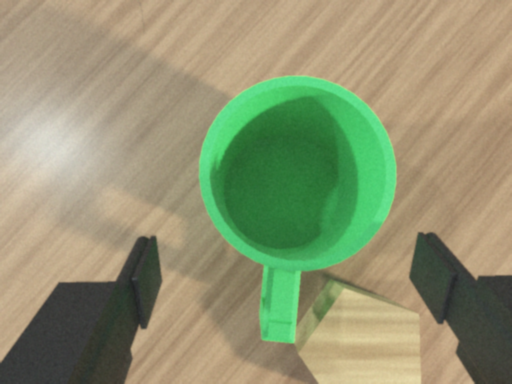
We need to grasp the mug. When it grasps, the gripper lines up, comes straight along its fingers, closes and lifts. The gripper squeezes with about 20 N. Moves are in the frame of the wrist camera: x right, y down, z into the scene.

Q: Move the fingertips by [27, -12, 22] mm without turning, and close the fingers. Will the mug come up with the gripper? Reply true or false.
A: false

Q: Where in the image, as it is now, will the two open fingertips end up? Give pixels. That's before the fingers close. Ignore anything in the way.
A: [240, 219] and [456, 216]

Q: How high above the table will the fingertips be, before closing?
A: 52 mm

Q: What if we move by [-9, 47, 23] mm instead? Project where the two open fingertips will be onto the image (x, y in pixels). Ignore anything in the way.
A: [151, 364] and [366, 360]

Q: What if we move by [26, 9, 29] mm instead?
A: [237, 268] and [444, 265]

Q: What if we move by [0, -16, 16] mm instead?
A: [170, 212] and [396, 209]

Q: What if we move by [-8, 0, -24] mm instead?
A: [110, 273] and [419, 269]

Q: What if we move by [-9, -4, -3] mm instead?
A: [132, 248] and [390, 244]

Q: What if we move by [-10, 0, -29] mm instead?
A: [96, 278] and [422, 273]
